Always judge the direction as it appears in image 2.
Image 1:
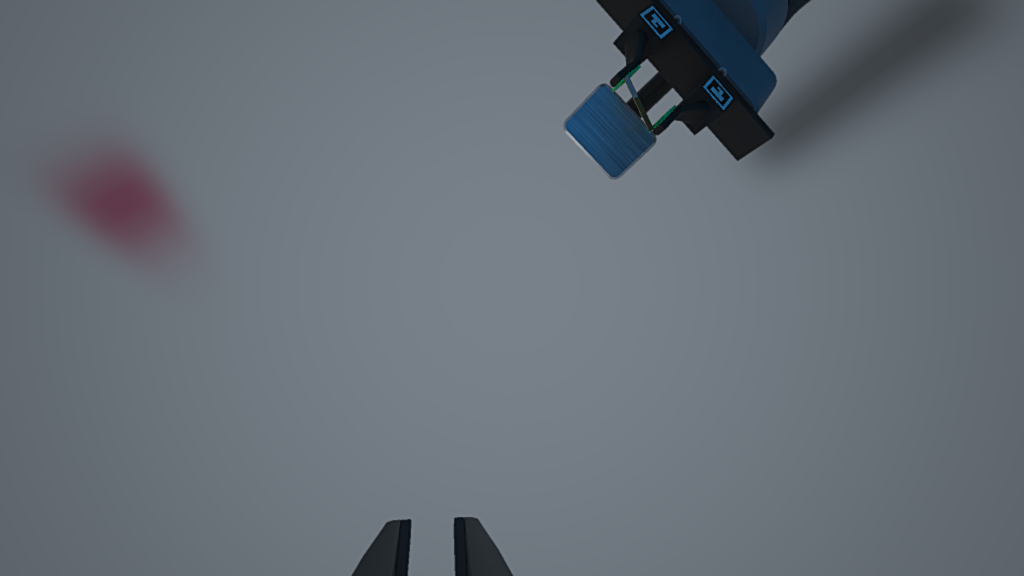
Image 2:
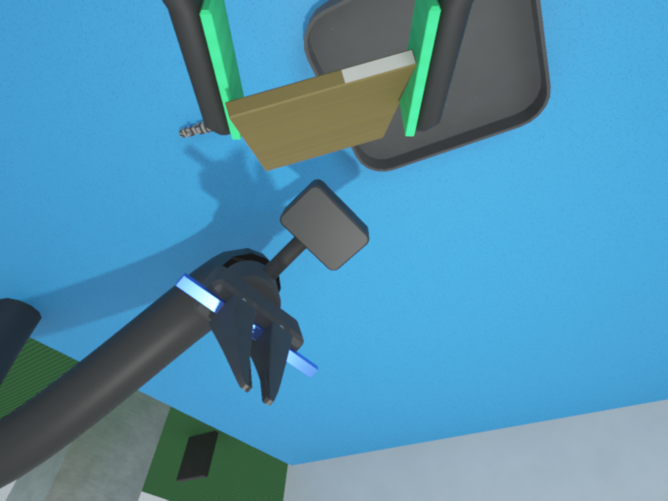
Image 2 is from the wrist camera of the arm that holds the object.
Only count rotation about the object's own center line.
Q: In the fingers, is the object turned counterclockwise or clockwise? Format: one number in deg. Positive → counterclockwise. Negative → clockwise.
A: 15
